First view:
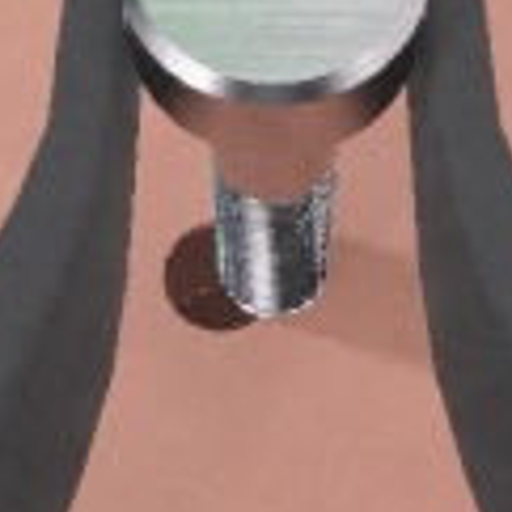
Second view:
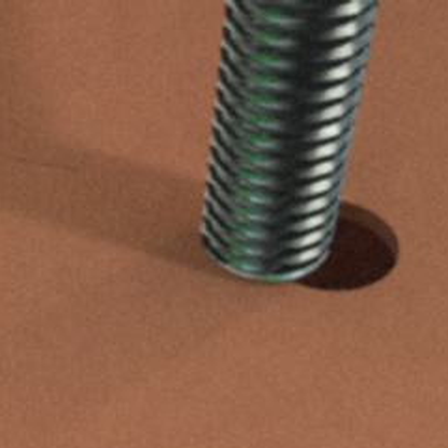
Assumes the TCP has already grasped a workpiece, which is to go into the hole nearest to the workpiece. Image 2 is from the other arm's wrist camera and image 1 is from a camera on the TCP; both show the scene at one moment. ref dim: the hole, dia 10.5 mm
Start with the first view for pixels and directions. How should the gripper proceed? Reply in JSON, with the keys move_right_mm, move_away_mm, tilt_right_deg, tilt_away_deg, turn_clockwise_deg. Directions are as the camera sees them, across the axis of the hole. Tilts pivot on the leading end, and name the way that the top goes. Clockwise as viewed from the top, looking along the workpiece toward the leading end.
{"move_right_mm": -4.8, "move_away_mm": -0.8, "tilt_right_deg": 1, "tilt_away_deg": 0, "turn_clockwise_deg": 0}
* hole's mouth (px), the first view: [221, 275]
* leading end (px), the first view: [273, 267]
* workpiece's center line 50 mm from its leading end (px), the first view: [273, 42]
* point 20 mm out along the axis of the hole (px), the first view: [218, 203]
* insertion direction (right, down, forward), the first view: [-0.02, 0.39, 0.92]
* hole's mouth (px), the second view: [328, 243]
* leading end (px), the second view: [264, 242]
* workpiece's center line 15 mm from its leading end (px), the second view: [290, 75]
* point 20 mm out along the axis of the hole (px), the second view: [368, 13]
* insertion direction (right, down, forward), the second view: [0.02, 0.66, 0.75]
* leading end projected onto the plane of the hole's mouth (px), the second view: [264, 244]
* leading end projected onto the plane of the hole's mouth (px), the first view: [273, 267]
